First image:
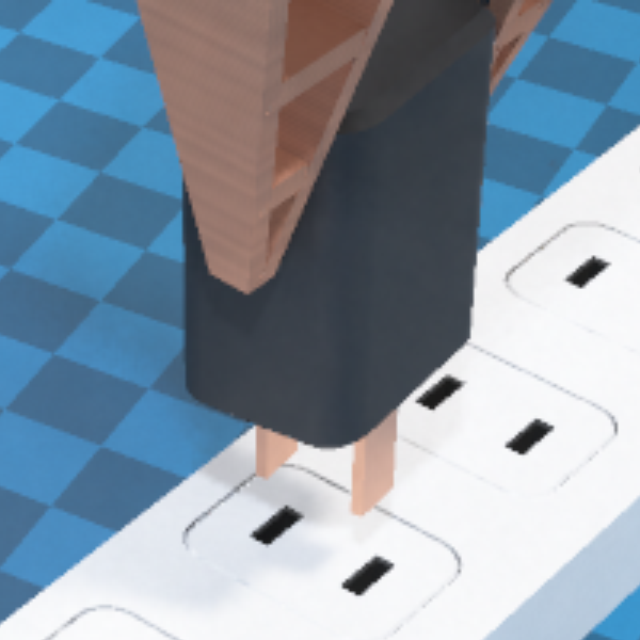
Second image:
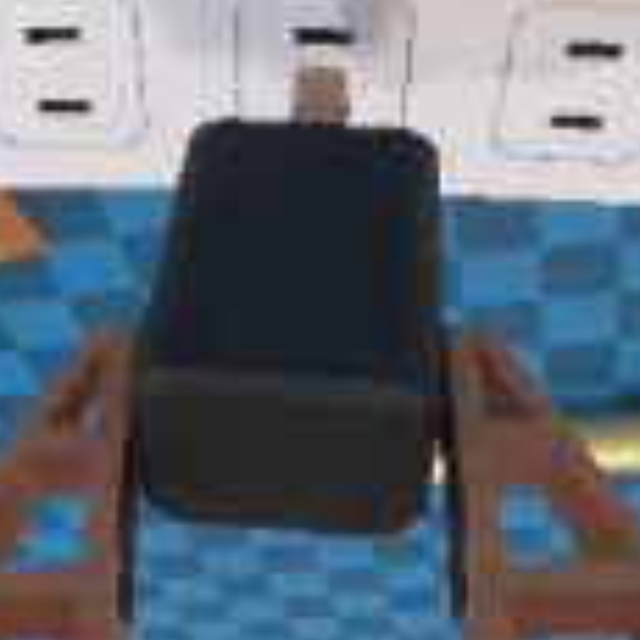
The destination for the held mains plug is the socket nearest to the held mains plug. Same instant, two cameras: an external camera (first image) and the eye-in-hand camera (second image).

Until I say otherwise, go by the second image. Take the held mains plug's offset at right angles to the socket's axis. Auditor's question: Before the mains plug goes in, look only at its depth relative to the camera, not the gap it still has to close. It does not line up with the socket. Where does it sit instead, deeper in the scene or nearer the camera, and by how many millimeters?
Nearer the camera, 1.6 mm
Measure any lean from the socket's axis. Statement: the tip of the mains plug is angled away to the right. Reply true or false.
true
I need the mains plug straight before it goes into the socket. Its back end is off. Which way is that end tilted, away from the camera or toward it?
Toward the camera.
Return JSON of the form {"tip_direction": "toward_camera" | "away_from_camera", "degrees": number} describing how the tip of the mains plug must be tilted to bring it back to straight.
{"tip_direction": "toward_camera", "degrees": 7}
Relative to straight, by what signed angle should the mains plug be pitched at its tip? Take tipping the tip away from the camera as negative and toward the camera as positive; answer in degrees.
+7°
